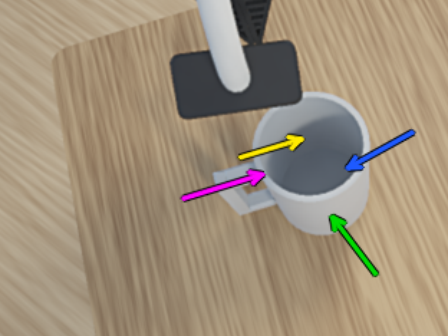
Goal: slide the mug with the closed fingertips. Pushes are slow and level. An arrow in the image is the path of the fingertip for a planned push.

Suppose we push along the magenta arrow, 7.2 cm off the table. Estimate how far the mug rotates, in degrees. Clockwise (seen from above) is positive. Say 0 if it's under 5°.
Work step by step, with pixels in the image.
The push goes from (183, 198) to (262, 174).
In the image, it goes mostly right.
The center of mass is at (309, 174). Projected to the push's height, it's at (305, 162).
The push's line passes through the center of mass.
Pushing right, through the center of mass, slides it with almost no turn.
Answer: 0
